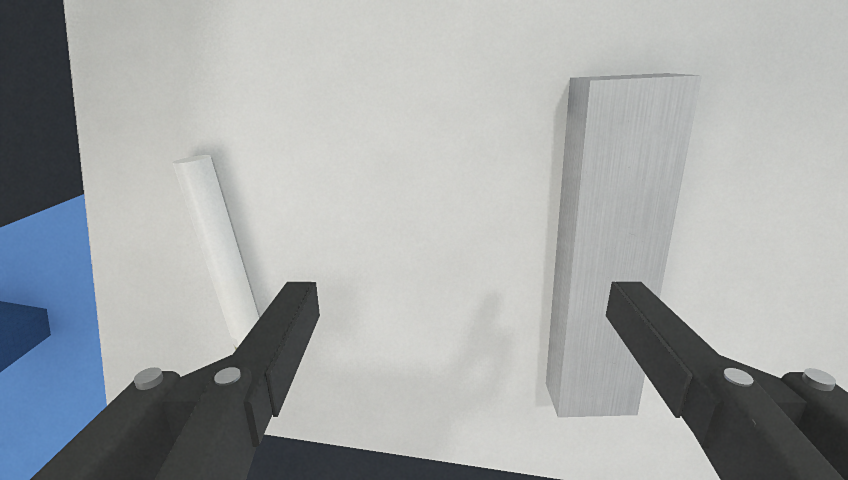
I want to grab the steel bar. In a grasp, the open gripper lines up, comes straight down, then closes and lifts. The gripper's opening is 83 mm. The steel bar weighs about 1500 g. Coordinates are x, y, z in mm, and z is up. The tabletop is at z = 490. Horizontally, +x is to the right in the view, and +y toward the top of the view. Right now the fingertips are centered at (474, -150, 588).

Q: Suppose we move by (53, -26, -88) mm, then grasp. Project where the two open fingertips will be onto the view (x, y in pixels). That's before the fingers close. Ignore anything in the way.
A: (470, 254) and (638, 254)

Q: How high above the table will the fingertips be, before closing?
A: 10 mm

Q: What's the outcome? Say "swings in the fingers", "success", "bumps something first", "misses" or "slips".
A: bumps something first

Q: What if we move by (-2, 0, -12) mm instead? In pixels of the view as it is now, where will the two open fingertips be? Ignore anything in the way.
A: (319, 278) and (585, 278)

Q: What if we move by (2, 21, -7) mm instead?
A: (323, 223) and (617, 222)
